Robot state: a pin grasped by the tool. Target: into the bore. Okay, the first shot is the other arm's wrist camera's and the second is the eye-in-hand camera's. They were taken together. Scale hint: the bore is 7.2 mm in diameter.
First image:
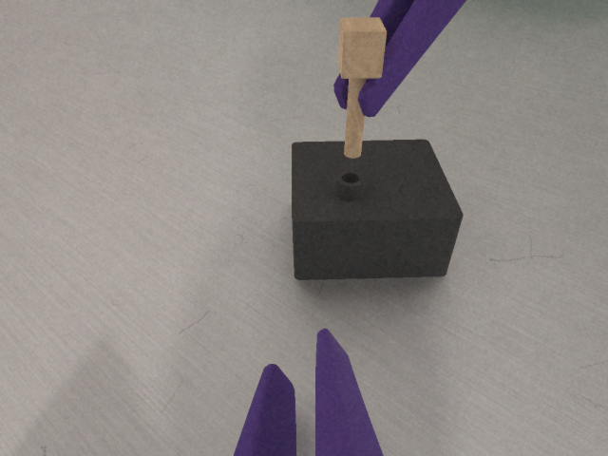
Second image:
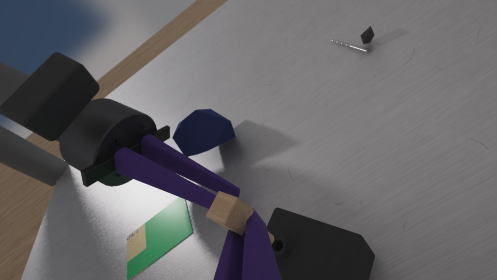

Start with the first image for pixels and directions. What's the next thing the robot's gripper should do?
It's lined up and straight, so guide it straight in.
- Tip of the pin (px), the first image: (352, 153)
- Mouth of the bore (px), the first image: (350, 178)
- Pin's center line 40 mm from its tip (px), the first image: (360, 50)
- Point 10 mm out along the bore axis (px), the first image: (352, 157)
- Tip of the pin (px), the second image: (269, 239)
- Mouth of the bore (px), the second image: (277, 245)
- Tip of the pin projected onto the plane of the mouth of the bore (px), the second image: (277, 245)
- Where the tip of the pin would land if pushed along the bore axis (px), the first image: (350, 177)
